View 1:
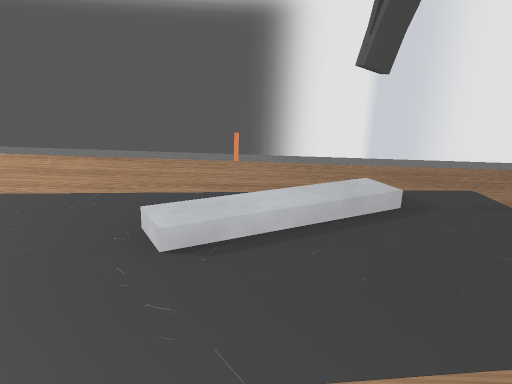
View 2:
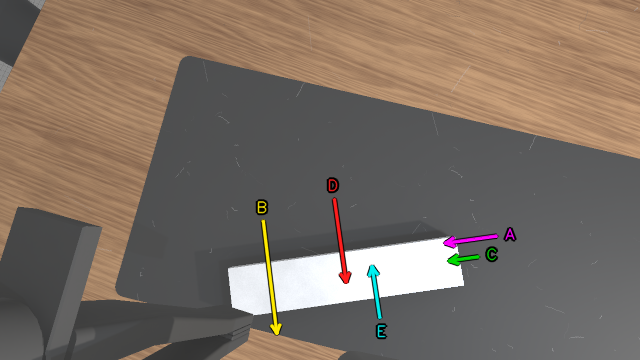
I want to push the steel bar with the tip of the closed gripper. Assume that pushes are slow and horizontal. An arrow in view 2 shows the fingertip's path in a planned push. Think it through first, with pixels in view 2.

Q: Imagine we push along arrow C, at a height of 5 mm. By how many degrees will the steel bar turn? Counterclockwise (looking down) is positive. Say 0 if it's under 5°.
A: Center of mass: (345, 275)
Path: (477, 256) to (449, 260)
The line of the push goes through the center of mass.
That leaves almost no lever to turn it.
Answer: 0
